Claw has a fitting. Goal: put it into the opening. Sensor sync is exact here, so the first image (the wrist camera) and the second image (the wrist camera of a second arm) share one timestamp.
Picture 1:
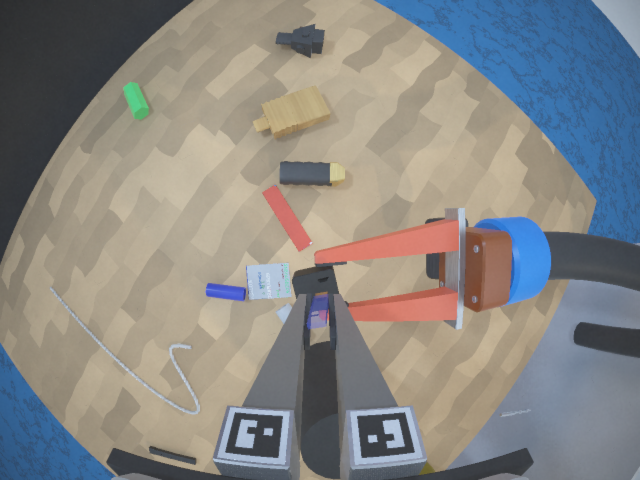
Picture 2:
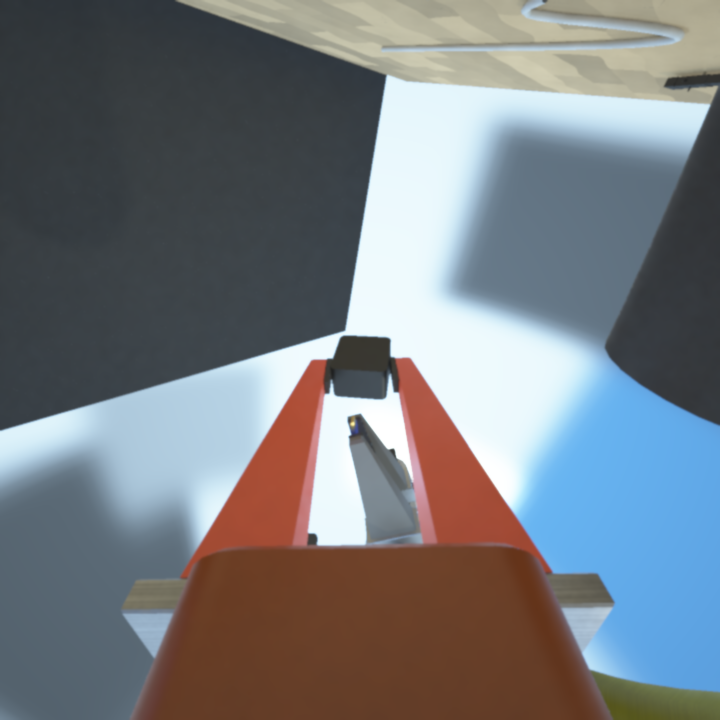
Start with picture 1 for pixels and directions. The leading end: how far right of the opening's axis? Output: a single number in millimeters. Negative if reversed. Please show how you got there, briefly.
Leading end at (321, 293), opening at (323, 280)
Gap along the axis ≈ 22.3 mm
Pushed straight in, it lands at (321, 282)
Its miss has a component of 1.8 px left
Scale that way ≈ 1.71 px/mm
Offset = 1.8 / 1.71 = 1.1 mm
Final answer: -1.1
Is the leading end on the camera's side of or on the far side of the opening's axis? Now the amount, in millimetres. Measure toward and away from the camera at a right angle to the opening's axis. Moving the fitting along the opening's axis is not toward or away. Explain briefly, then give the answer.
Picture 1: leading end at (321, 293), opening at (323, 280)
Picture 2: leading end at (352, 419), opening at (347, 386)
Let g be the gap along the axis, d the offset away from picture 1's camera, and s the offset to the right in picture 1
s ≈ -1.0 mm
In picture 1 it looks 7.1 mm out along the axis: 0.27 g + 0.96 d + 0.01 s = 7.1
In picture 2 it looks 16.1 mm out along the axis: 0.75 g + 0.04 d + 0.66 s = 16.1
Solving: g = 22.3 mm, d = 1.1 mm
Final answer: 1.1 mm to the far side
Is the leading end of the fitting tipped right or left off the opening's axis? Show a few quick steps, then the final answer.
Leading end at (321, 293)
30 mm back along its center line: (317, 317)
If it were straight, that would be at (322, 316)
The difference has a component of 5.1 px left
At about 2.41 px/mm, that's 5.1 / 2.41 = 2.1 mm
Its tail end leans asin(2.1 / 30) = 4° that way, so its leading end points right
Final answer: Right
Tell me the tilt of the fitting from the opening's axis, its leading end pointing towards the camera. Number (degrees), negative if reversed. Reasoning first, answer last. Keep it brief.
Leading end at (321, 293)
30 mm back along its center line: (317, 317)
If it were straight, that would be at (322, 316)
The difference has a component of 0.8 px away from the camera
At about 2.2 px/mm, that's 0.8 / 2.2 = 0.4 mm
Its tail end leans asin(0.4 / 30) = 1° that way, so its leading end points towards the camera
Final answer: 1
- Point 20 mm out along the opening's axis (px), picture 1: (323, 290)
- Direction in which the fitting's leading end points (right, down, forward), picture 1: [0.06, -0.15, 0.99]
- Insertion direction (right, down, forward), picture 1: [-0.01, -0.13, 0.99]
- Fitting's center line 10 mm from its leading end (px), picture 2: (354, 431)
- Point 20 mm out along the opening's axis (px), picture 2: (350, 417)
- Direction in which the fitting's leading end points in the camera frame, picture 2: [-0.06, -0.74, -0.67]
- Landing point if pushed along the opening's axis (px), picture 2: (350, 385)
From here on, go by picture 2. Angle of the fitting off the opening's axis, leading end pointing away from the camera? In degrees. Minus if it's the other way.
-4
